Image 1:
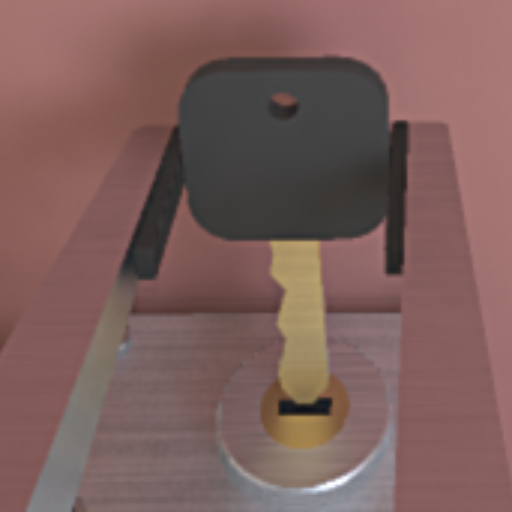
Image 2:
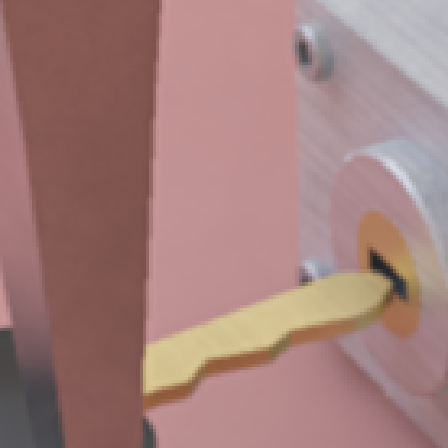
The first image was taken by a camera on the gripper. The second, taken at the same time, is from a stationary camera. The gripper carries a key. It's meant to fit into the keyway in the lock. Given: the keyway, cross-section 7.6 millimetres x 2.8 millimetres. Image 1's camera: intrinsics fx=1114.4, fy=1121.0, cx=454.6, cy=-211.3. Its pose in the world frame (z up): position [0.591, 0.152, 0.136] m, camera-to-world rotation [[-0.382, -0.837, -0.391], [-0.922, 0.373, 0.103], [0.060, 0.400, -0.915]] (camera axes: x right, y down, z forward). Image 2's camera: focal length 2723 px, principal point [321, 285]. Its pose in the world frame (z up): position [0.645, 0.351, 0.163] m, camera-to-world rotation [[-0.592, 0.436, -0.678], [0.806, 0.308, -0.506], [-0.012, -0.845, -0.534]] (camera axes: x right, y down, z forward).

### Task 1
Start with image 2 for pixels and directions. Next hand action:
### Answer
Tilt the key's rear end 4 degrees toward the top of the picture, pivoting on its tip. Twist it 3 degrees anticlockwise, as seen from its rear end. Shift the key 1.2 mm toward the top of the picture and 0.8 mm toward the viewer. Then guide it straight in.
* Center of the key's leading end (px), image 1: [305, 397]
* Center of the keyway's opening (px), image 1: [305, 407]
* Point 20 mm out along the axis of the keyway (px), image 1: [305, 304]
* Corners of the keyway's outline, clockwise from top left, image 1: [279, 398], [332, 398], [331, 415], [277, 416]
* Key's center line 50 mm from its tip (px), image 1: [284, 108]
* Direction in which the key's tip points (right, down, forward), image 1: [0.01, 0.93, 0.36]
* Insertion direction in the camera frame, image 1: [-0.06, 0.92, 0.40]
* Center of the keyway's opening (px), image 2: [388, 274]
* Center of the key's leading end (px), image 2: [386, 287]
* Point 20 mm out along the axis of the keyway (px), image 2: [202, 329]
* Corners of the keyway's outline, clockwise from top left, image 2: [369, 244], [407, 280], [407, 305], [369, 268]
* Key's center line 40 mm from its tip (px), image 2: [16, 431]
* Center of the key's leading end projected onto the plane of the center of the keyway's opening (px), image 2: [388, 286]
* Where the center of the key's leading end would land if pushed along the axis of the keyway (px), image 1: [305, 398]
